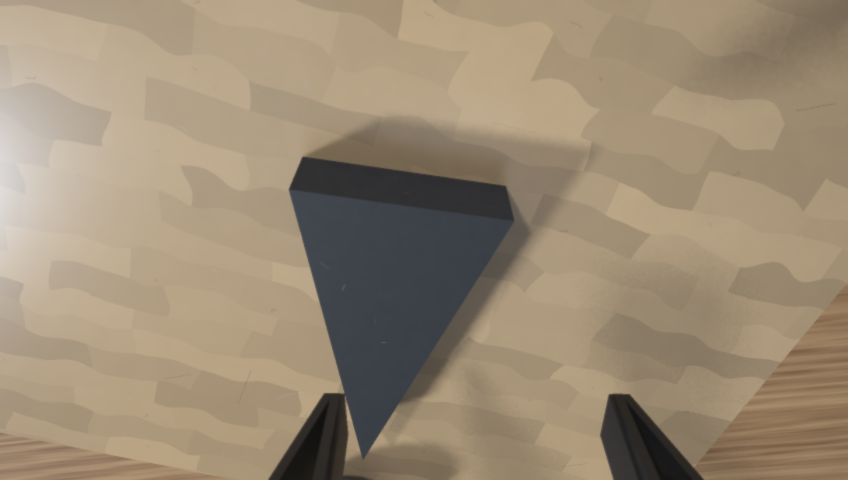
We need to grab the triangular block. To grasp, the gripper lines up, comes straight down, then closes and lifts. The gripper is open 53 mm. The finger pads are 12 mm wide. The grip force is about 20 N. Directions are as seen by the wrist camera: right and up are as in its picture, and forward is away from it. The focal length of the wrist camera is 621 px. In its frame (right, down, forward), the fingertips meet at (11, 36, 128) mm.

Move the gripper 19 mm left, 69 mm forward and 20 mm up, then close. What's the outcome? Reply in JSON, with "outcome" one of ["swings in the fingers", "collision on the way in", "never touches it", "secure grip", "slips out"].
{"outcome": "secure grip"}
